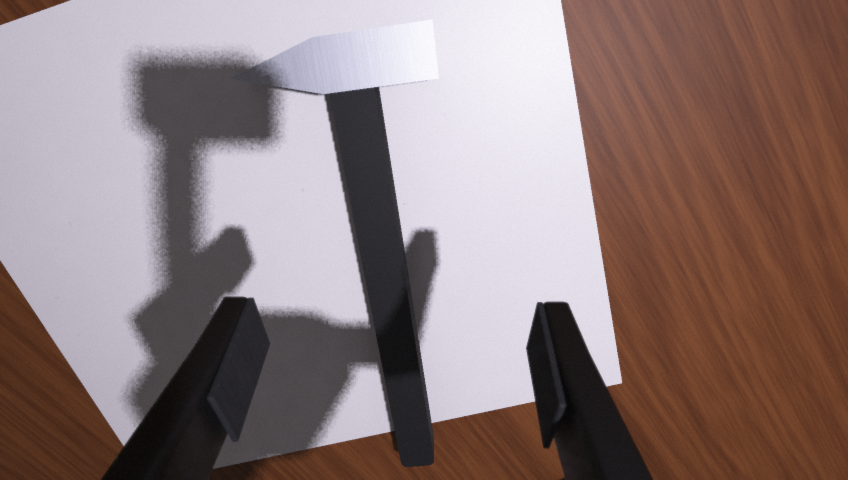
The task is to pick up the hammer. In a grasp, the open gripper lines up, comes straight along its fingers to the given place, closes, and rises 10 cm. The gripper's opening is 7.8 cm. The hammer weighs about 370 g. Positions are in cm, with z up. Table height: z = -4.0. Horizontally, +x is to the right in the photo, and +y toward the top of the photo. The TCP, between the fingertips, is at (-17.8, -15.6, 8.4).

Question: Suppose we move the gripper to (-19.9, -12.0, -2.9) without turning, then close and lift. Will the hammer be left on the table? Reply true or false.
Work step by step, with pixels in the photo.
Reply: Open fingertips: (291, 137) and (449, 139)
Their height above the table: 1.1 cm
Way in: clear.
The fingers overlap it by 1.1 cm from their tips.
Width at the pads: 2.4 cm
Once gripped, the pads press on it head-on.
Weight: about 370 g
Center of mass: (361, 101)
The pads can hold that.
Answer: false
